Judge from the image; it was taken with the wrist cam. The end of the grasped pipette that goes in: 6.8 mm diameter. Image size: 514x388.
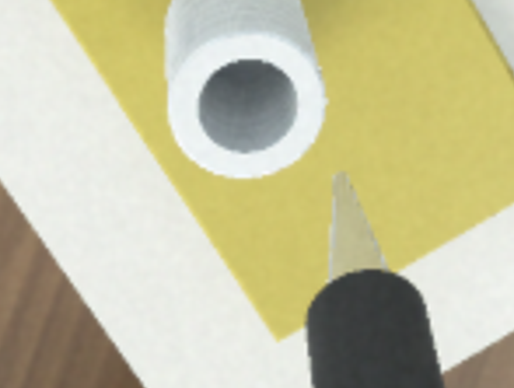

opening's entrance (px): (248, 106)
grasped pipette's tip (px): (341, 177)
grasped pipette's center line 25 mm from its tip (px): (370, 345)
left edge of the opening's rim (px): (198, 117)
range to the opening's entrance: 17.8 cm
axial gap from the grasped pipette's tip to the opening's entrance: 17.3 mm
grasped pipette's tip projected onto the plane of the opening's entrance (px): (322, 107)
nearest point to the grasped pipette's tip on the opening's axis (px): (259, 176)

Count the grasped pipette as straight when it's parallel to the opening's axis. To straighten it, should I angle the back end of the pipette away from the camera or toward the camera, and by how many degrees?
Toward the camera, 8 degrees

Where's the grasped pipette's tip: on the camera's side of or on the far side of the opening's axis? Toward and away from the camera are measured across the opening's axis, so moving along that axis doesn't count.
far side

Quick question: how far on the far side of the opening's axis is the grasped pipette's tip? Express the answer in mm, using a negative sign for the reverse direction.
2.1

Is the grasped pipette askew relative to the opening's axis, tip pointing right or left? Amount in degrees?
right, 3°

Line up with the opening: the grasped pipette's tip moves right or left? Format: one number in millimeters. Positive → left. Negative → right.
7.7
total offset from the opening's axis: 8.0 mm
